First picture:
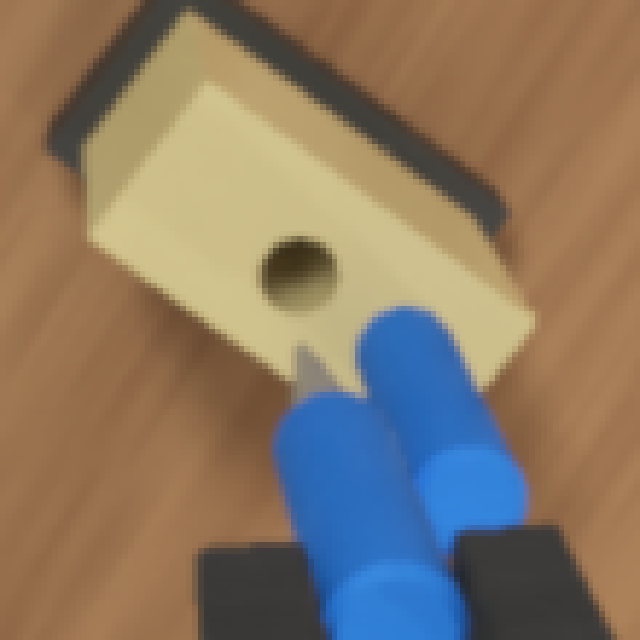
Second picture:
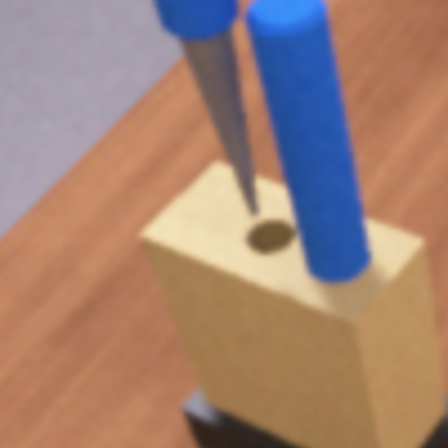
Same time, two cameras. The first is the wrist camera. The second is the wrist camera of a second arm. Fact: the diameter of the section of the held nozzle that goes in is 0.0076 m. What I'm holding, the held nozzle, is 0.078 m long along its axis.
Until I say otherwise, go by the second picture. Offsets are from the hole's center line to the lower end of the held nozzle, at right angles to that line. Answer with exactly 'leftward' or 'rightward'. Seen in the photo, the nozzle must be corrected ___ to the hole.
rightward
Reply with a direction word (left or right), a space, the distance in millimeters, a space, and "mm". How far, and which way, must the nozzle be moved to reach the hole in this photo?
right 1.4 mm
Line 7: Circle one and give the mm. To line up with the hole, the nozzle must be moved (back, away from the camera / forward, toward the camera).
Back, away from the camera, 4.8 mm
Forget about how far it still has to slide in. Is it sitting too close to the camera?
Yes
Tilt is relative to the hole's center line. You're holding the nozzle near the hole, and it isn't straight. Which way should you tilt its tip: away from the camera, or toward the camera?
away
